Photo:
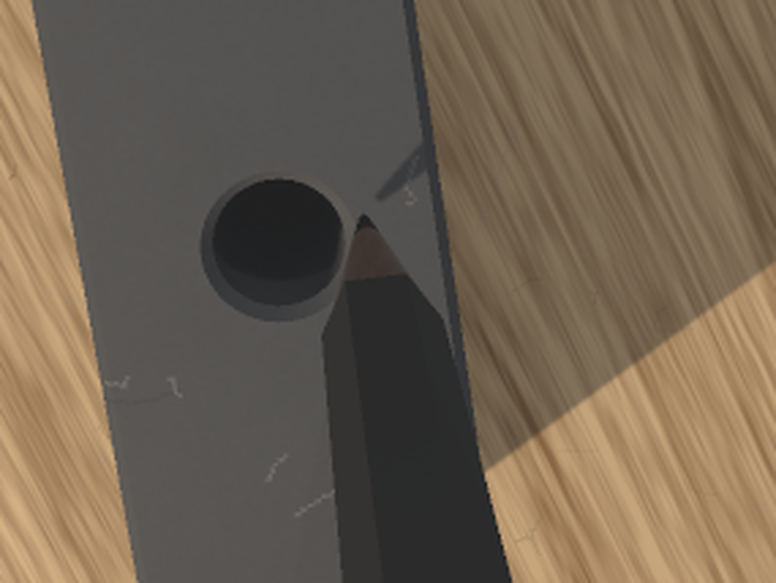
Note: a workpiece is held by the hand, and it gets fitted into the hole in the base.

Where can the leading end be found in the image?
[363, 219]
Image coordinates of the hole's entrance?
[279, 247]
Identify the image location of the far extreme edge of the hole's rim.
[287, 310]
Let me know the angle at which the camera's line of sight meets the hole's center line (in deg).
20.8°
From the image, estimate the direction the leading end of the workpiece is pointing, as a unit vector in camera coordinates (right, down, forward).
[0.01, -0.17, 0.98]
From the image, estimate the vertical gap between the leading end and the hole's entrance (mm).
2 mm
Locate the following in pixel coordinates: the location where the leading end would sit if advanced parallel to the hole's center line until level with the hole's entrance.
[362, 213]
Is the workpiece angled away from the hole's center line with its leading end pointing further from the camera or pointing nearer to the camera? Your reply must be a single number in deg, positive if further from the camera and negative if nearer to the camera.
-1.4
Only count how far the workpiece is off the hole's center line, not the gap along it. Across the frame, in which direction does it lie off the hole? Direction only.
right
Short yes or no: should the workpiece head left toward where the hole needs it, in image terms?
Yes
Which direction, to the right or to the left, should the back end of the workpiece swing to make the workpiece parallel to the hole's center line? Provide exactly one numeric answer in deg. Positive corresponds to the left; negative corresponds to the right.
-0.5
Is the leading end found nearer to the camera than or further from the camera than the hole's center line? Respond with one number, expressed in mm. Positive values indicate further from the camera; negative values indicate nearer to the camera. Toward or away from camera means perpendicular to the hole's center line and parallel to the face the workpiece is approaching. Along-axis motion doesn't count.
-3
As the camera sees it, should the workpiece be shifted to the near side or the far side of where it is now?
the far side
